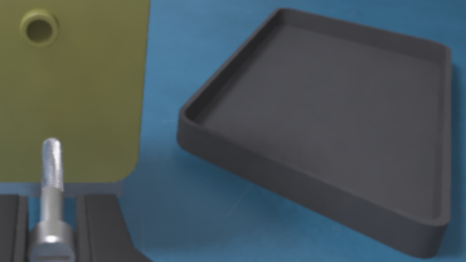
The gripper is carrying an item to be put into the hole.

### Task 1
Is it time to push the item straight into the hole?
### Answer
Not yet. Move the item 4.5 mm left and 37.6 mm to the near side. Then slide it straight in.
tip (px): [52, 145]
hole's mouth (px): [39, 31]
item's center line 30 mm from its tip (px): [52, 230]
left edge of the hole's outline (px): [26, 31]
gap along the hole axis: 1.0 mm
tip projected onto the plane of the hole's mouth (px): [52, 143]
